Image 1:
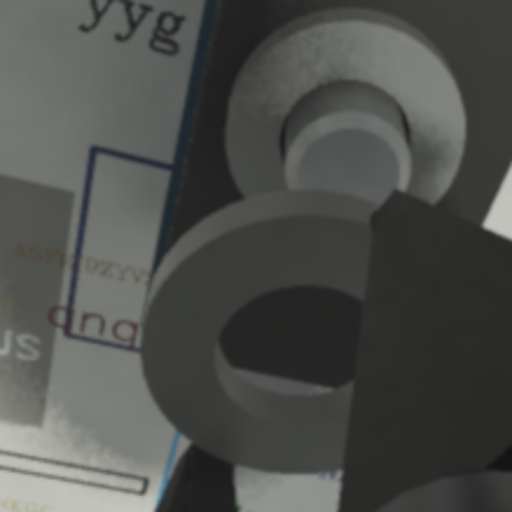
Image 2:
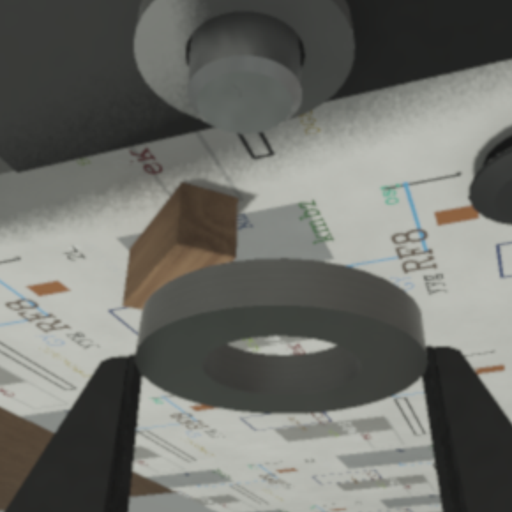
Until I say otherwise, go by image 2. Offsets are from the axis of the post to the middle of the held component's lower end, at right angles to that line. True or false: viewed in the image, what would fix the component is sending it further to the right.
False

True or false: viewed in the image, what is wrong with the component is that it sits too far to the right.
True

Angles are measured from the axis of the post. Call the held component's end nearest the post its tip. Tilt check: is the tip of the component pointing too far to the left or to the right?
right

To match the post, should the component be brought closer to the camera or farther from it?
Closer

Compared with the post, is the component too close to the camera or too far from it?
Too far
